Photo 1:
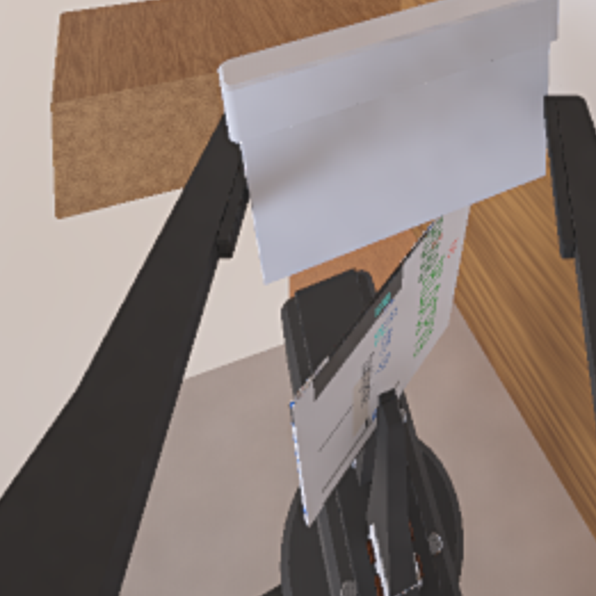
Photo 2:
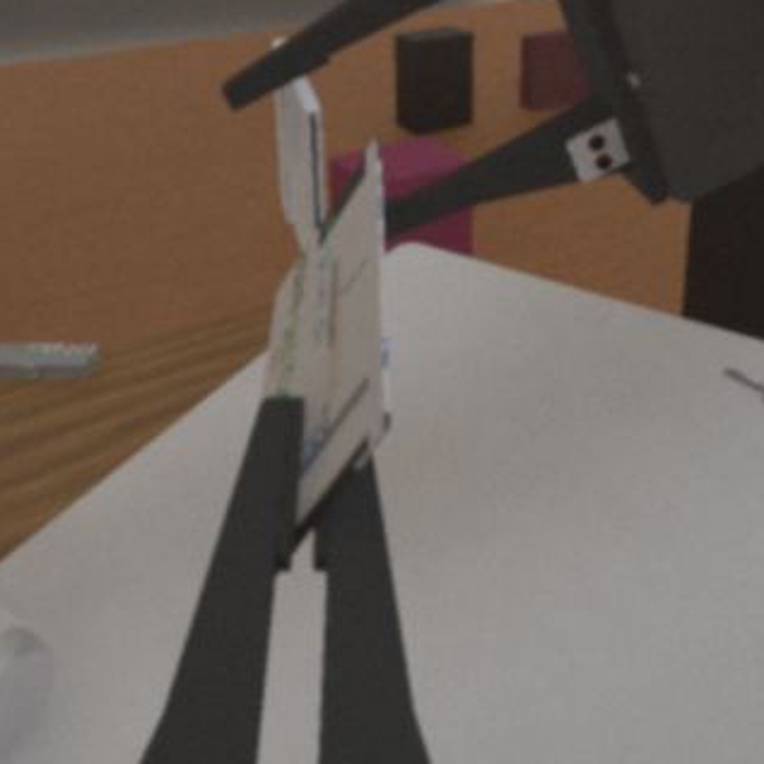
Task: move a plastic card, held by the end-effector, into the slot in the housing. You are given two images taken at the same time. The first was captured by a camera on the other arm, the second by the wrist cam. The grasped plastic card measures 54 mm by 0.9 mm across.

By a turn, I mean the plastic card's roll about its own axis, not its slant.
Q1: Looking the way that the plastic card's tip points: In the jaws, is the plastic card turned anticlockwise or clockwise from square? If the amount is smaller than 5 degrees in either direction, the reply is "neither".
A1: clockwise
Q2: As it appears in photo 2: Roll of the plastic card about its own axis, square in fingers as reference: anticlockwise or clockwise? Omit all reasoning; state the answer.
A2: clockwise
